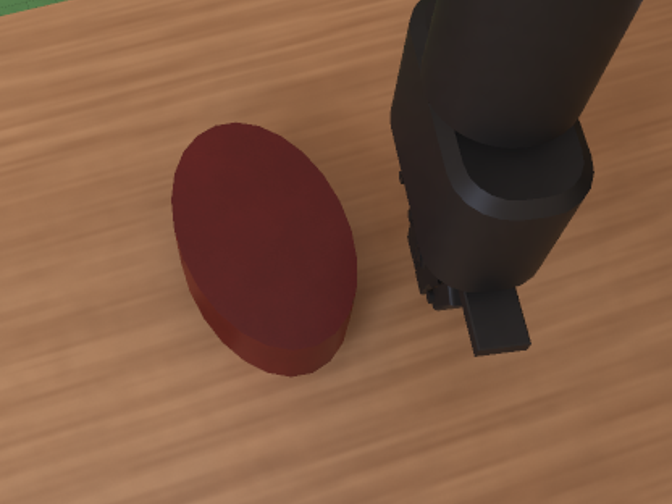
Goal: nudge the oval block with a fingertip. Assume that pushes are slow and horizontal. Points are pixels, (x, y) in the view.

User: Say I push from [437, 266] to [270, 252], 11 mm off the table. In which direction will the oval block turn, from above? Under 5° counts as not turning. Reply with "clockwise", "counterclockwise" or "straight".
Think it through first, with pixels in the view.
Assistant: In the view, it goes mostly left.
The center of mass is at [262, 246]. Projected to the push's height, it's at [262, 251].
The push's line passes through the center of mass.
Pushing left, through the center of mass, slides it with almost no turn.
Answer: straight
